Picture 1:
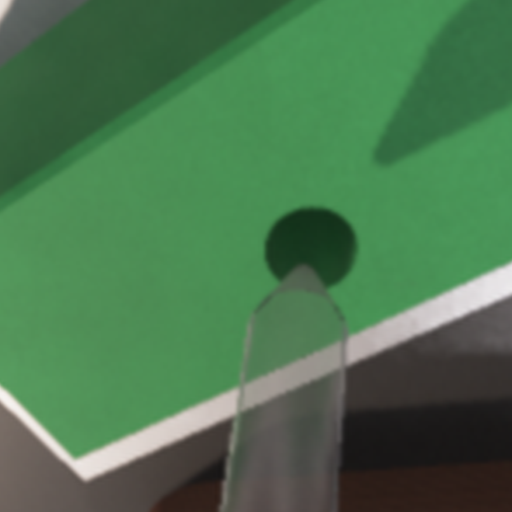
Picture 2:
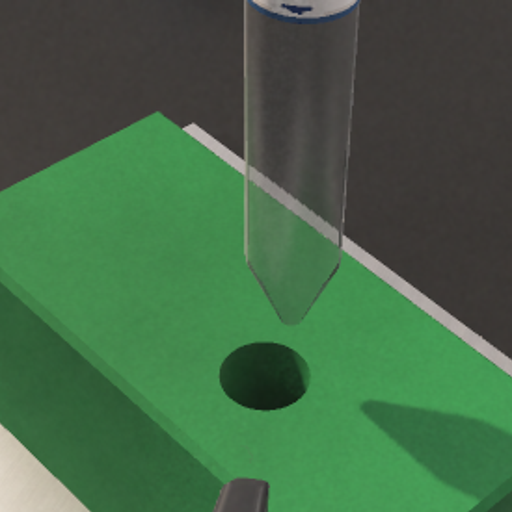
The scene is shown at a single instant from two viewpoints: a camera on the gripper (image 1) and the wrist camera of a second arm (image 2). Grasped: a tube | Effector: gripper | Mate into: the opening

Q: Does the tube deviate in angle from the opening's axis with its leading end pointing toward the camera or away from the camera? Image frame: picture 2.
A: Toward
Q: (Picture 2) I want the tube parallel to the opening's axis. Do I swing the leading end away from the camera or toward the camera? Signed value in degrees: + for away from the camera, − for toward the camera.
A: 2
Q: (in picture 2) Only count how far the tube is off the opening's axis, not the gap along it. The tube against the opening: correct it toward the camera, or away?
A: toward the camera
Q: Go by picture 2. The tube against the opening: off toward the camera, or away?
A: away
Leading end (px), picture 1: [303, 276]
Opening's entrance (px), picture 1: [310, 250]
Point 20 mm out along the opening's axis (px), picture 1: [306, 344]
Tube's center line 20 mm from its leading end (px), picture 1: [292, 377]
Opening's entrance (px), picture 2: [264, 375]
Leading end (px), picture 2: [291, 317]
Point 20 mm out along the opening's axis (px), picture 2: [266, 280]
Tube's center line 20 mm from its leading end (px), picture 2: [294, 209]
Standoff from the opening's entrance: 11.0 mm
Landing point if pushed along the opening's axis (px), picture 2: [289, 368]
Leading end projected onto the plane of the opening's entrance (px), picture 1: [306, 226]
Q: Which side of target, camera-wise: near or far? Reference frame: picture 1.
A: Near.
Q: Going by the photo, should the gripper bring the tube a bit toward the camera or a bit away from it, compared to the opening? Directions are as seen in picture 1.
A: A bit away from the camera, 3.9 mm.
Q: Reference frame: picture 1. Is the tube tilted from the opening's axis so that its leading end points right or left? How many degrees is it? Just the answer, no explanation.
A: Right, 2 degrees
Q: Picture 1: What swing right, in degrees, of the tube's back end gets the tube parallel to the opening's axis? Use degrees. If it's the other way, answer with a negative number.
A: 2
